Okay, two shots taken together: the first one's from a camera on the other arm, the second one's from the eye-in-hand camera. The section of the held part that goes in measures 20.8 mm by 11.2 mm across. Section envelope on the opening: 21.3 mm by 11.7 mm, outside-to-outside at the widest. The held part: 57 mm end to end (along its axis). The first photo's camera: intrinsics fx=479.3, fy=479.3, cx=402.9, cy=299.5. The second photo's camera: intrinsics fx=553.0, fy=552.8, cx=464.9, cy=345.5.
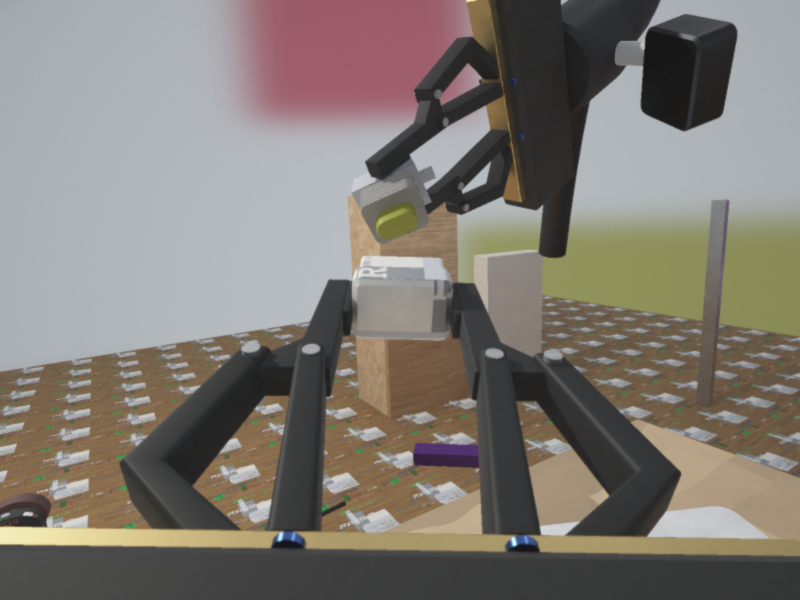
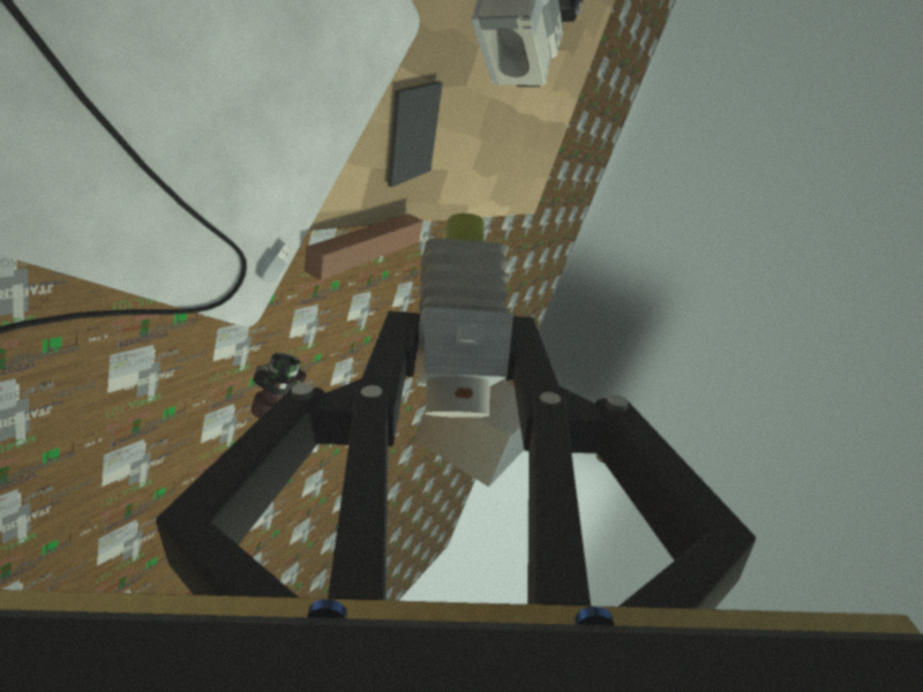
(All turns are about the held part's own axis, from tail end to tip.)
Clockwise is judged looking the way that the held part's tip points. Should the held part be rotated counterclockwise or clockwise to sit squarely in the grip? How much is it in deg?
6° counterclockwise

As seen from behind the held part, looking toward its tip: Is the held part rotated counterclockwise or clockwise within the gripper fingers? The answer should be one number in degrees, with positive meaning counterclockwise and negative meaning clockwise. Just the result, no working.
-6
